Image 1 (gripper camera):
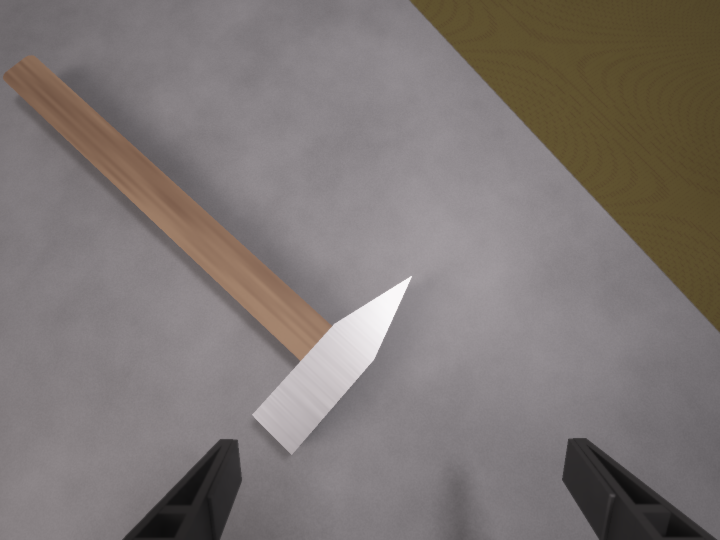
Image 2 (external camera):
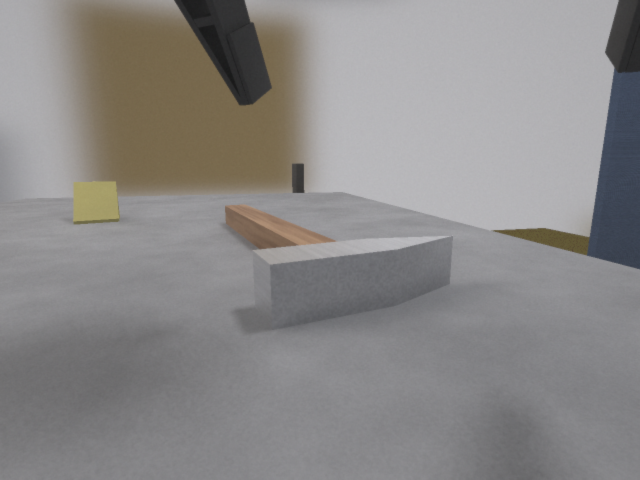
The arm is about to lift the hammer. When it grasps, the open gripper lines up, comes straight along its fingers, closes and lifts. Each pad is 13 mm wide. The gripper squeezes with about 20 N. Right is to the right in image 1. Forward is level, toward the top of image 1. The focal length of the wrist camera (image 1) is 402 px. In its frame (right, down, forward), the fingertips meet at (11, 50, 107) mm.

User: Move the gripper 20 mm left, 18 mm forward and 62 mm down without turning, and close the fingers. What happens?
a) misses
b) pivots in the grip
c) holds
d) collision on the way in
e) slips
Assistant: c

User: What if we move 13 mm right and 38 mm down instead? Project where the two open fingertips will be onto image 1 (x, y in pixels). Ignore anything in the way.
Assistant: (309, 438) and (550, 437)
